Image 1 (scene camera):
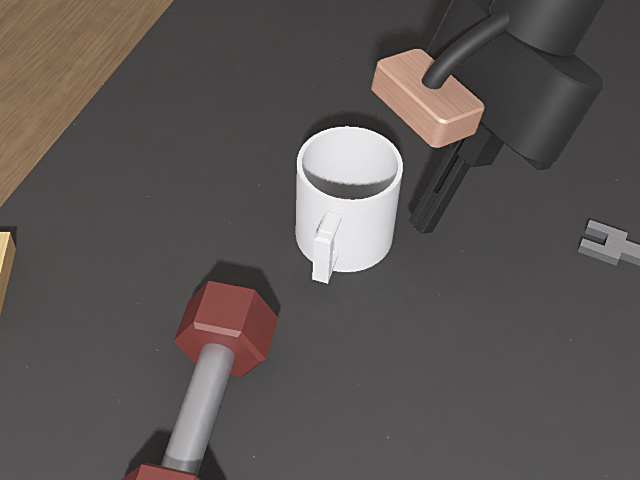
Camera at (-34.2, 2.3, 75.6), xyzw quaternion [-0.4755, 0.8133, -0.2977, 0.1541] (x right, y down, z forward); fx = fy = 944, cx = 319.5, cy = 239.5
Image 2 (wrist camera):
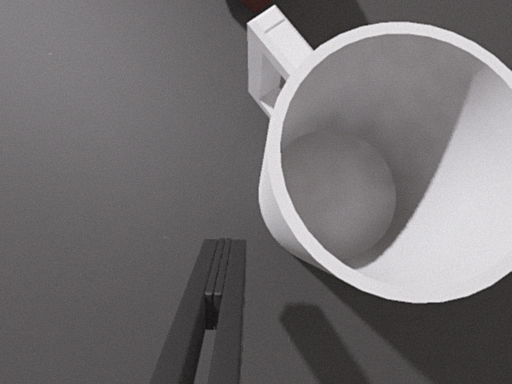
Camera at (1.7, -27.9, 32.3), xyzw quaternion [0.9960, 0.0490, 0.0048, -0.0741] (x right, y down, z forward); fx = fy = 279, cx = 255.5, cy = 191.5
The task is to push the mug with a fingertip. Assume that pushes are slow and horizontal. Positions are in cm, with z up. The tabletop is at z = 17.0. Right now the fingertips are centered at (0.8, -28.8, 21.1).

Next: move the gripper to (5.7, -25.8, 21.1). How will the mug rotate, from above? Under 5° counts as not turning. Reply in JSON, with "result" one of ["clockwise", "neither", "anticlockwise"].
{"result": "anticlockwise"}

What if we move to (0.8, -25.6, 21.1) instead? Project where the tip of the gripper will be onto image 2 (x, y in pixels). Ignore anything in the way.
(234, 173)

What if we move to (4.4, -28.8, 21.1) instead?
(317, 260)

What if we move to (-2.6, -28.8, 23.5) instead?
(110, 246)

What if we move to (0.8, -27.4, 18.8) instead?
(232, 220)

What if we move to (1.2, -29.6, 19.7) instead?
(234, 269)

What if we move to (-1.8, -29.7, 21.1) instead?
(155, 270)

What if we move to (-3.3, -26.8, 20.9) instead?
(131, 193)

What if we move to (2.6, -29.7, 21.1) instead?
(268, 281)
